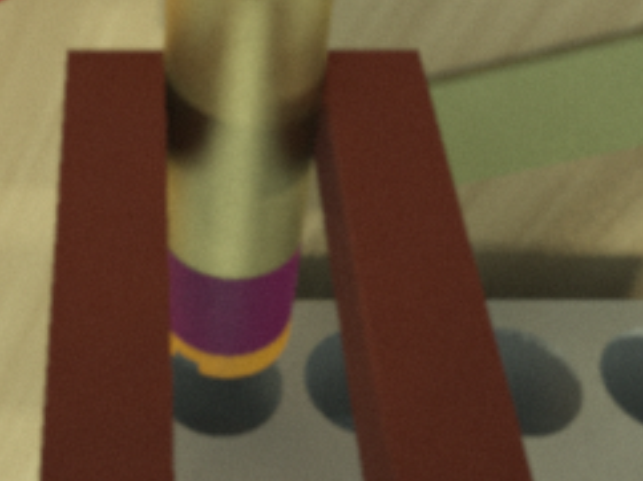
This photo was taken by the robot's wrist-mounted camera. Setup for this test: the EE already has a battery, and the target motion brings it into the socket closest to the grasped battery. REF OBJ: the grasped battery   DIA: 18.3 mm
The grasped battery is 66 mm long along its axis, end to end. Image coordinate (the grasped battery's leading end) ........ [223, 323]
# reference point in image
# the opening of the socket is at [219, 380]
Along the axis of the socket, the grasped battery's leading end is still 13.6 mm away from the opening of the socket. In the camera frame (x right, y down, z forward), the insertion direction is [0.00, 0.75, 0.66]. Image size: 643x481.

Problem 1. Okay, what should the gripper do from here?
It's lined up and straight, so push it straight in.
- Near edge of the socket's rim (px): [215, 437]
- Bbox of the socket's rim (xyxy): [155, 328, 283, 436]
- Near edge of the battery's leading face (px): [219, 378]
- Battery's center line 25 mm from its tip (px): [233, 201]
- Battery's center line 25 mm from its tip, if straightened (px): [233, 201]
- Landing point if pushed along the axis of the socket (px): [219, 380]
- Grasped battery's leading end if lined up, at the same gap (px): [223, 323]
